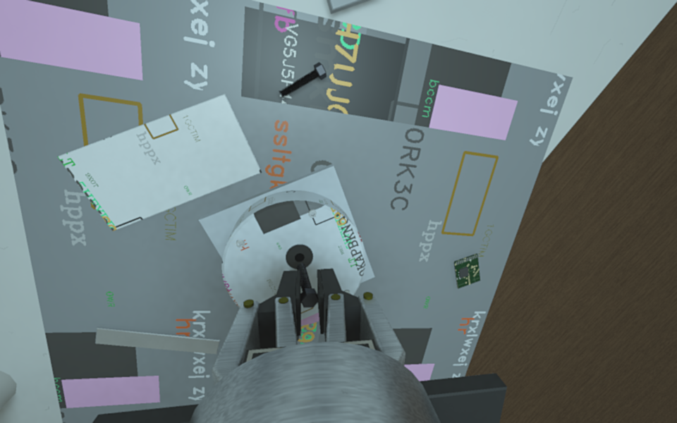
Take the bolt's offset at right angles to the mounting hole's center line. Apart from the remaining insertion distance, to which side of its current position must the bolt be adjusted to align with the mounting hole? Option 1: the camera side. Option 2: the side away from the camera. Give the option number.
2
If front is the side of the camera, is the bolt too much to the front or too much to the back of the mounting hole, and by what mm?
Too much to the front, 3.6 mm.
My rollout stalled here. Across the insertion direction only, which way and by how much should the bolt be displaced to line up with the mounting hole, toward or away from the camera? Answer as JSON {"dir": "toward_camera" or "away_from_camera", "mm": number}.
{"dir": "away_from_camera", "mm": 3.6}
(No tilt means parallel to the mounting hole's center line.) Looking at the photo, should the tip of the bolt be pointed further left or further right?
It should be pointed further right.
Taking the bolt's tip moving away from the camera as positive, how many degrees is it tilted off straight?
-3.1°
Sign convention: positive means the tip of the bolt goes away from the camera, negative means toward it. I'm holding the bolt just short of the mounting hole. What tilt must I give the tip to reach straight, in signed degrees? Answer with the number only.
3.1
